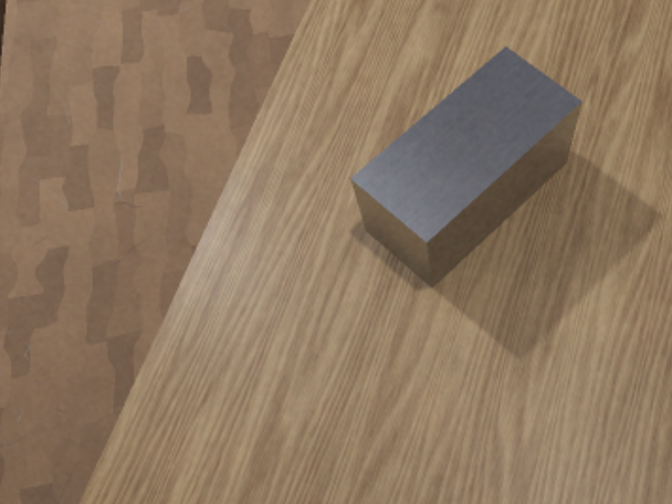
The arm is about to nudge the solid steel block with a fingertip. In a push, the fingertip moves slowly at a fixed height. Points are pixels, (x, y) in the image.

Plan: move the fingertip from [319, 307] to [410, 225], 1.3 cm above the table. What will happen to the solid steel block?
It slides along with almost no turn.
